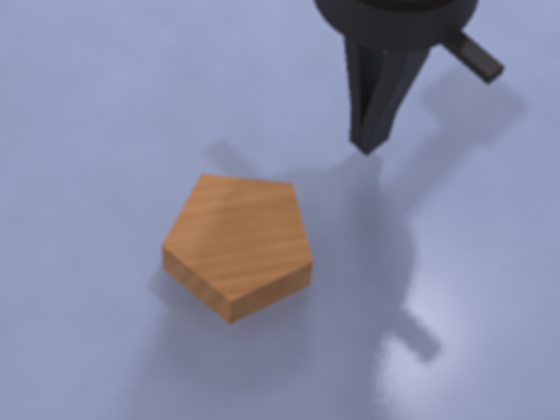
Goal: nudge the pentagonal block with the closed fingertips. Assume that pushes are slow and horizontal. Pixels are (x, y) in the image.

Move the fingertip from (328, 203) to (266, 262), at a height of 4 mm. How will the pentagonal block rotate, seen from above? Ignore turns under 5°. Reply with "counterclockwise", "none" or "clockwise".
clockwise
